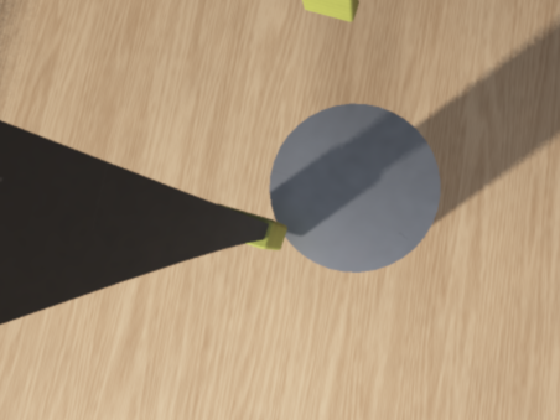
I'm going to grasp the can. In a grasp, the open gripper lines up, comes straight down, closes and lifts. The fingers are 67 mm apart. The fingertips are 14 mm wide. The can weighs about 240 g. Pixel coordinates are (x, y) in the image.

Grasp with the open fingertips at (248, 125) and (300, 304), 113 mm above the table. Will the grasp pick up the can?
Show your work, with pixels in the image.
Way in: clear.
The fingers overlap it by 21 mm from their tips.
They meet a corner or a slope.
That's too steep for friction to hold.
Answer: No.
